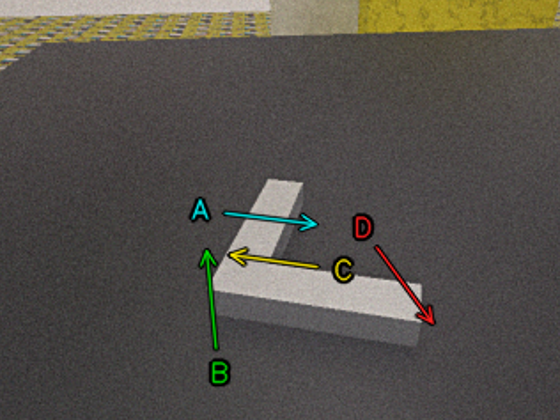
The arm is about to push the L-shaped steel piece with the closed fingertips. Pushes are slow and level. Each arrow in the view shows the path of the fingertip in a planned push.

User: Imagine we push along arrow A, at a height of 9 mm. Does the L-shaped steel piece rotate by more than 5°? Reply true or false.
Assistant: true
